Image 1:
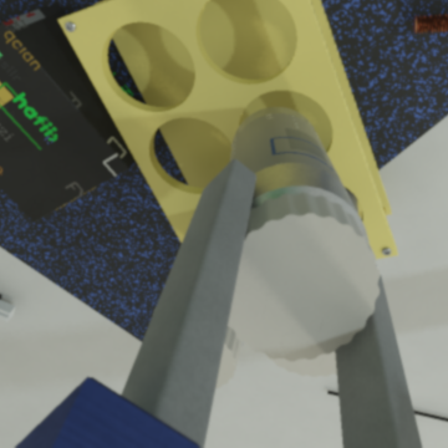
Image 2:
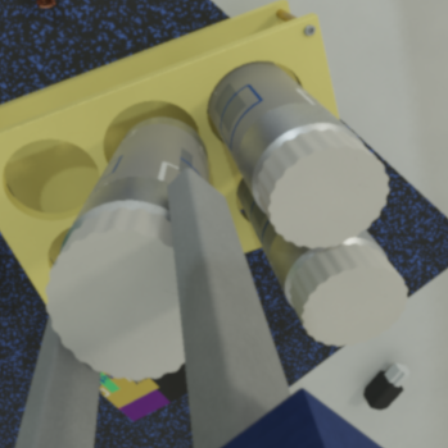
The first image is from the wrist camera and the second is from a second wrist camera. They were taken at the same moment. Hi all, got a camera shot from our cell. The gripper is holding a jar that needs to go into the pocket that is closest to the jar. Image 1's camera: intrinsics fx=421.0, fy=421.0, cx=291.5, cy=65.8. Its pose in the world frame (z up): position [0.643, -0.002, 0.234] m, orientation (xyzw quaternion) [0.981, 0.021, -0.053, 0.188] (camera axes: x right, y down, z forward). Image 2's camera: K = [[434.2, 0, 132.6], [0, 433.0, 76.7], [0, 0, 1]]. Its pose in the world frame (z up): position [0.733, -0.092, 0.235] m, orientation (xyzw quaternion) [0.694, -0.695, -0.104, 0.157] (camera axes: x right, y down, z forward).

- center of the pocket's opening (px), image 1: (285, 133)
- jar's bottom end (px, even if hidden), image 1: (275, 147)
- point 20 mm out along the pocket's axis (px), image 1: (280, 154)
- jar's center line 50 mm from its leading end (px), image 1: (283, 189)
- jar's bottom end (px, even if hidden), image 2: (163, 159)
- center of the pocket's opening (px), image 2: (152, 145)
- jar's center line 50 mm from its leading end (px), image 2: (151, 203)
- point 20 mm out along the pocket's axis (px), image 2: (157, 166)
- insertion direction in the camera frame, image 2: [-0.07, -0.36, 0.93]
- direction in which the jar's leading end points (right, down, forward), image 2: [0.16, -0.16, 0.97]
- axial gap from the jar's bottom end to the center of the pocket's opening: 7 mm
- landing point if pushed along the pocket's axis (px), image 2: (161, 151)
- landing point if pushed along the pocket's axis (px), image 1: (277, 140)
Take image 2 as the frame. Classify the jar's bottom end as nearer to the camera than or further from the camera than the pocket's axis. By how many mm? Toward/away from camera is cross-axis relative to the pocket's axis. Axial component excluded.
further, 5 mm
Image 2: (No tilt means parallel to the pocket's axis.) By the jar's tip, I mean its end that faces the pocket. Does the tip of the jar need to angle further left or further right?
Further left
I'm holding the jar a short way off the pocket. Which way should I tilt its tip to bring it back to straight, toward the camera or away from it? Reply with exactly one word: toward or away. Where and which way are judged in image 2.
toward
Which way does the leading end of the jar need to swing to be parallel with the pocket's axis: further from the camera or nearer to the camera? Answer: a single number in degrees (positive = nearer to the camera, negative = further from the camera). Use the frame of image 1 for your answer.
+16
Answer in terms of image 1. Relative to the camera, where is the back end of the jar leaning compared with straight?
Toward the camera
